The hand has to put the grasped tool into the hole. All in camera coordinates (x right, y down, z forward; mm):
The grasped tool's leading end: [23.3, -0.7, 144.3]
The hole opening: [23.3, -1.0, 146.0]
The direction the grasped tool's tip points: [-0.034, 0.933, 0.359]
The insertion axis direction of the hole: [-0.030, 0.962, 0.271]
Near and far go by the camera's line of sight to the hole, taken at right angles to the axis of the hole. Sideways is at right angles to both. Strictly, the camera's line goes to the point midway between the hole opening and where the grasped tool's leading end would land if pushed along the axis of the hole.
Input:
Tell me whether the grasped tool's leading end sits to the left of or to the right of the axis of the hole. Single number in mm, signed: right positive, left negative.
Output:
0.3
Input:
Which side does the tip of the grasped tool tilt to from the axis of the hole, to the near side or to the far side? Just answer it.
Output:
Far side
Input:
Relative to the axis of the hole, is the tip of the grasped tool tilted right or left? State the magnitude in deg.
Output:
1° left
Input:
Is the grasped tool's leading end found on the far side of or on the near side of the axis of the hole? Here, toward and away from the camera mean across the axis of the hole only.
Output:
Near side
